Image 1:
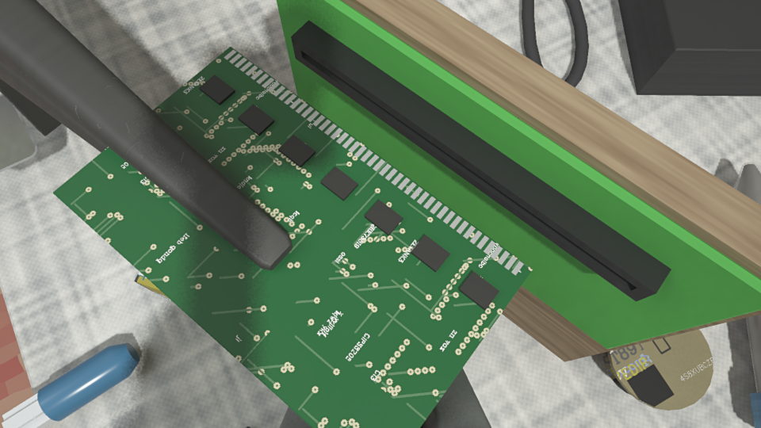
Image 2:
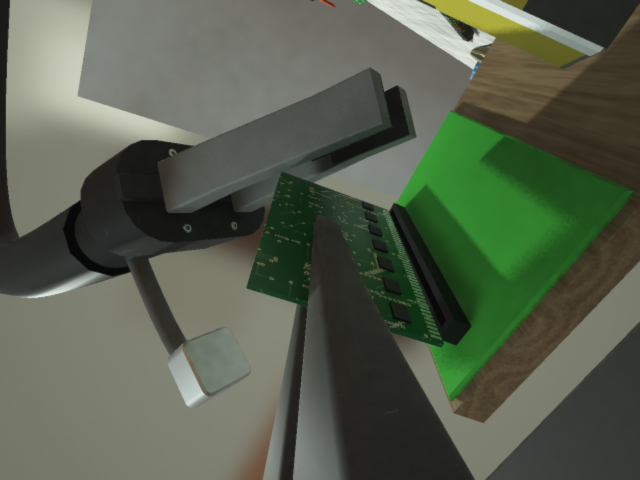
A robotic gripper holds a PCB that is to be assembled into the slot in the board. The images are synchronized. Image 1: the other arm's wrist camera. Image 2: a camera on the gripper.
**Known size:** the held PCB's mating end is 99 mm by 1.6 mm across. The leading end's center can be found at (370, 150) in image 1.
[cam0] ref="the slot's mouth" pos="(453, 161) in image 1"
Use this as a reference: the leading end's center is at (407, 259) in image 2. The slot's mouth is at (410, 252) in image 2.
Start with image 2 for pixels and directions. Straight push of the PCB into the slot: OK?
Not yet. Tilt the PCB's back end 3° toward the top of the picture, pivoting on its leading end. Shift the PCB 3.1 mm toward the top of the picture and 19.4 mm further from the camera. Then guide it straight in.
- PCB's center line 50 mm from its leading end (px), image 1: (230, 297)
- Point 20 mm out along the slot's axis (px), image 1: (403, 220)
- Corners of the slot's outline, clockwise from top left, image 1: (304, 52), (632, 284), (626, 287), (305, 59)
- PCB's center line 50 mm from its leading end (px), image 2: (290, 219)
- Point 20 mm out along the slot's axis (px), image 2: (372, 236)
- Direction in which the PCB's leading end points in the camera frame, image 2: [0.93, 0.31, 0.17]
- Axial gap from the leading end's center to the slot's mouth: 9.0 mm
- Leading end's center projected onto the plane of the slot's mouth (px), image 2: (426, 267)
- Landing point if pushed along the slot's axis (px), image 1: (392, 127)
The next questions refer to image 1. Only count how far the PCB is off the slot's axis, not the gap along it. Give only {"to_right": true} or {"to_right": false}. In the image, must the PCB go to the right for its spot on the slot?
{"to_right": true}
